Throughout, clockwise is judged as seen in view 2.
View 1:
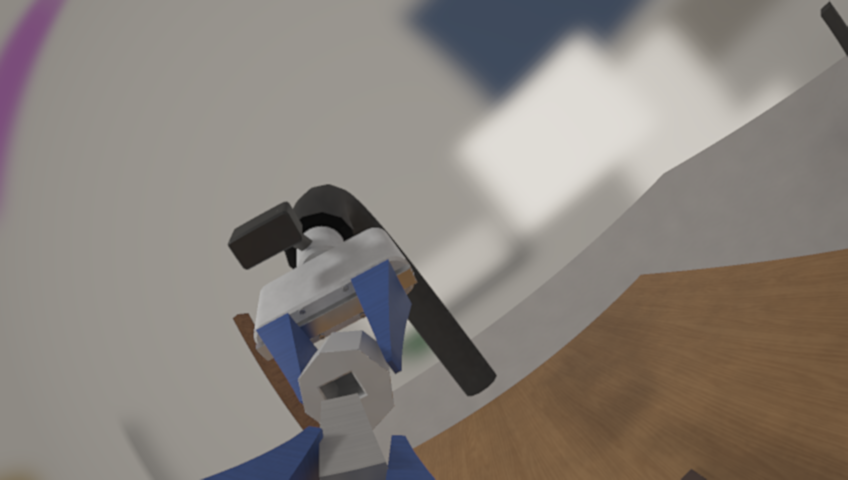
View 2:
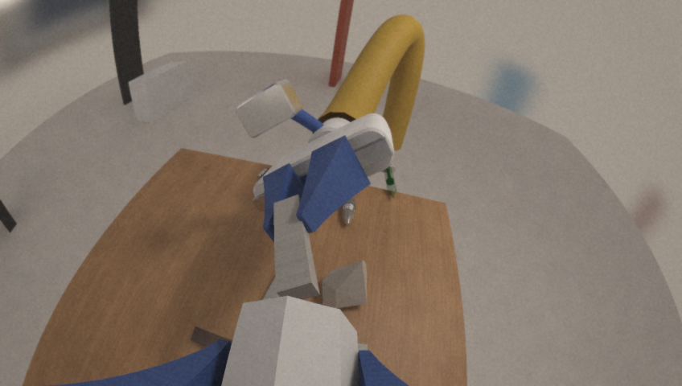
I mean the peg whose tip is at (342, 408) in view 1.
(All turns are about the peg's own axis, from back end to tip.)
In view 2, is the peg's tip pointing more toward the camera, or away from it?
Toward

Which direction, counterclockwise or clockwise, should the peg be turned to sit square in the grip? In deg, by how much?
Counterclockwise, 15.0°

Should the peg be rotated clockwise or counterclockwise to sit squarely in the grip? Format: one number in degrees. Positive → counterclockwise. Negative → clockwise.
15.0
